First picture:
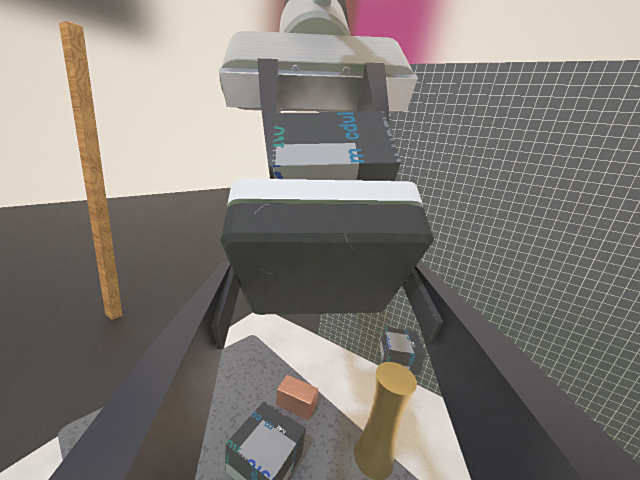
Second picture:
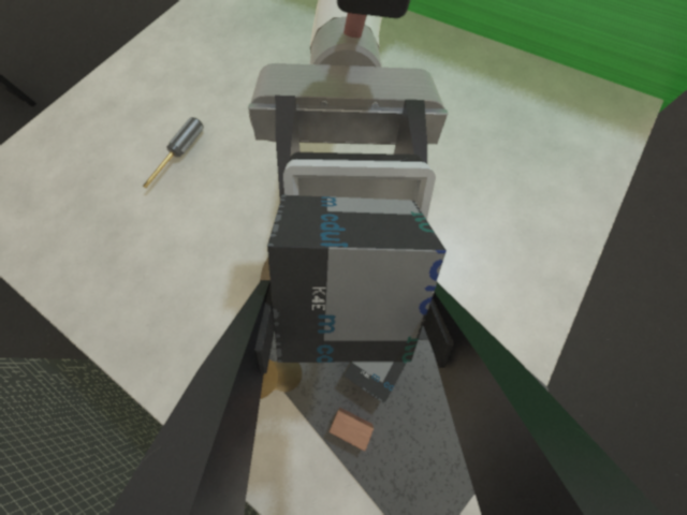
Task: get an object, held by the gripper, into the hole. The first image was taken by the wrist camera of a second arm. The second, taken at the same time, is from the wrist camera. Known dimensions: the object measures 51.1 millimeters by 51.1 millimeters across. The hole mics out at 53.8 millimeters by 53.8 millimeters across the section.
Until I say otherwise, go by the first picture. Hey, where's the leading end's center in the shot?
(333, 207)

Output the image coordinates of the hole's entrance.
(321, 235)

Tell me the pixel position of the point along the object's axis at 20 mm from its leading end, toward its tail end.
(330, 177)

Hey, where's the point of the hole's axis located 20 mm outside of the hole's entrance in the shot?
(319, 201)

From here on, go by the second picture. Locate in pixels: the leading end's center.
(344, 252)

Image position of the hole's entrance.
(356, 235)

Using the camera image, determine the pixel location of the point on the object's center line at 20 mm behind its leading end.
(348, 282)

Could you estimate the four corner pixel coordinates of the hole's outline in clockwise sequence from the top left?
(297, 179), (422, 181), (403, 279), (303, 279)

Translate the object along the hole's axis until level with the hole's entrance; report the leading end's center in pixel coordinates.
(343, 234)

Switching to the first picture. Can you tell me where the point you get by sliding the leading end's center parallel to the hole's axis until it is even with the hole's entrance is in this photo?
(336, 235)

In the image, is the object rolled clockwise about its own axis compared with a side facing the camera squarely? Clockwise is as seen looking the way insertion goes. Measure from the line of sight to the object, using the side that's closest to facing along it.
no

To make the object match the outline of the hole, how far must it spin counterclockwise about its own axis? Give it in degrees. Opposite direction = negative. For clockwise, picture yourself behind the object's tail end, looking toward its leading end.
2

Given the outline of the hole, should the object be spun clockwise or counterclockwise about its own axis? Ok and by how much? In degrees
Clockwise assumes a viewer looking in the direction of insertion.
2° counterclockwise
